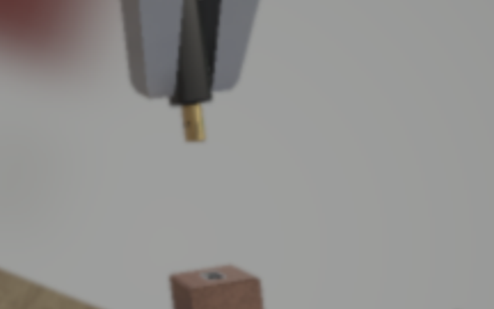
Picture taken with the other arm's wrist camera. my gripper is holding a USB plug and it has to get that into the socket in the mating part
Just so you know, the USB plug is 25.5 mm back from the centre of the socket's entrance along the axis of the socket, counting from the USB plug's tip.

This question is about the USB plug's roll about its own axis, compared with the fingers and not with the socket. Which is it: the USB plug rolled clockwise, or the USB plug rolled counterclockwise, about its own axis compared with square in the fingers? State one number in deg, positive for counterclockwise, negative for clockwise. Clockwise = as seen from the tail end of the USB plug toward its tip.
-22

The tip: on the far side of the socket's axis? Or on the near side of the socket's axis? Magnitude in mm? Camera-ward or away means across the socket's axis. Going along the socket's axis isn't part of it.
Can't tell exactly from this view: probably between 9 mm to the near side and 2 mm to the far side. I'd look again from closer, or from another side.

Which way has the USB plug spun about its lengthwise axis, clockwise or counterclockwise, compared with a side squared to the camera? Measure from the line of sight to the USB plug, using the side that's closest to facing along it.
Counterclockwise
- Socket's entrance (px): (212, 275)
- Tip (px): (195, 141)
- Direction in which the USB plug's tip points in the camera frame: [0.13, 0.98, 0.14]
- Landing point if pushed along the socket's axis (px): (212, 276)
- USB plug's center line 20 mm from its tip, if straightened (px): (182, 35)
